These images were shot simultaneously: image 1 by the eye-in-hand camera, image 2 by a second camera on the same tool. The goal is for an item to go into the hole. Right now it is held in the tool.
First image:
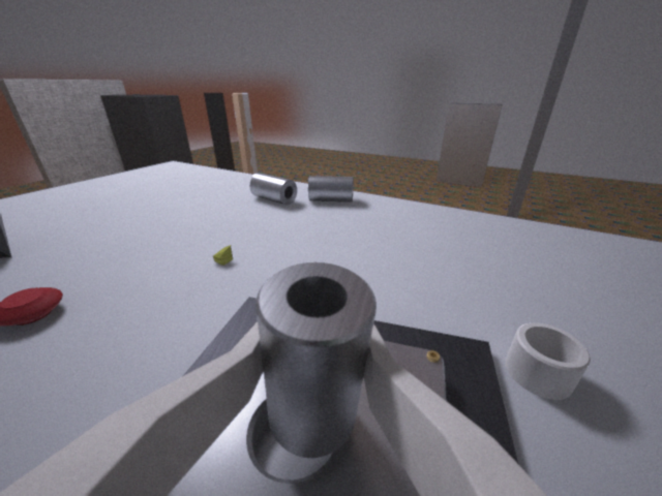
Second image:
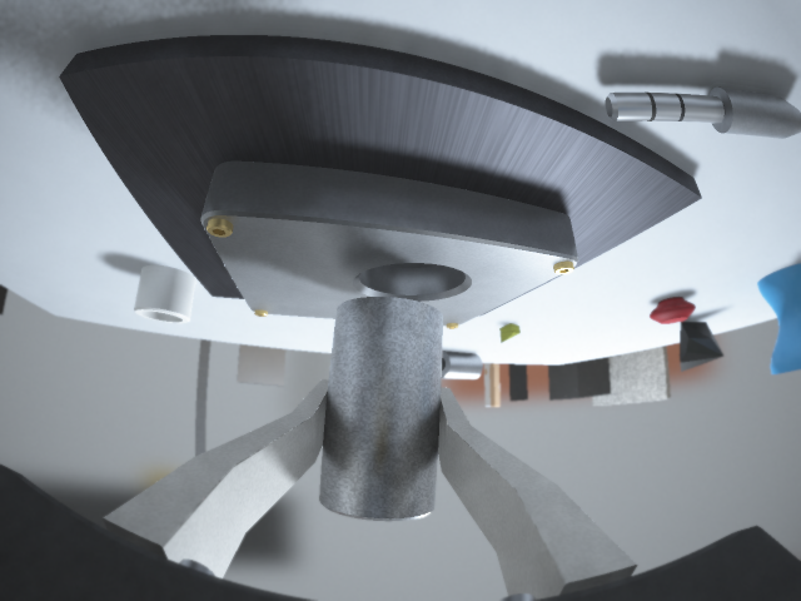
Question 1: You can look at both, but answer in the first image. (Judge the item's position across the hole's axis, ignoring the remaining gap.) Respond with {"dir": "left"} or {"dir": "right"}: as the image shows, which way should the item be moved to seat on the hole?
{"dir": "left"}
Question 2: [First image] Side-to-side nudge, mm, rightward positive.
-7.7 mm
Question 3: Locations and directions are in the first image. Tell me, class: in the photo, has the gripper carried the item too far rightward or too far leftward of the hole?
It has carried it too far rightward.
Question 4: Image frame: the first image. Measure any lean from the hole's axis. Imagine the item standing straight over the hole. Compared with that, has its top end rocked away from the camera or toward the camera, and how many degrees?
Toward the camera, 5 degrees.
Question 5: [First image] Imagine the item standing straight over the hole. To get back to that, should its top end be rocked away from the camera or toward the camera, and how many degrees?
Away from the camera, 5 degrees.
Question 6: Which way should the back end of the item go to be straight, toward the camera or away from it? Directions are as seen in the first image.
Away from the camera, by 5°.
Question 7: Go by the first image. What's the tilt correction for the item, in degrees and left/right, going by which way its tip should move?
2° right
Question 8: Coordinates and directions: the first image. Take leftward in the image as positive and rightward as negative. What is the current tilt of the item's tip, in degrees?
2°
